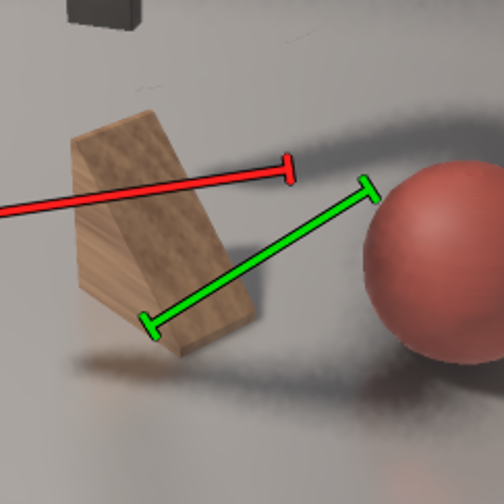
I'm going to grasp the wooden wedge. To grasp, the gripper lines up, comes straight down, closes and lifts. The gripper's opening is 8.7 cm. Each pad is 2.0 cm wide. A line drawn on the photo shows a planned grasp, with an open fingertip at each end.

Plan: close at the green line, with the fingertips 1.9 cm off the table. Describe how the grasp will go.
A finger catches its edge, and pushes it aside.
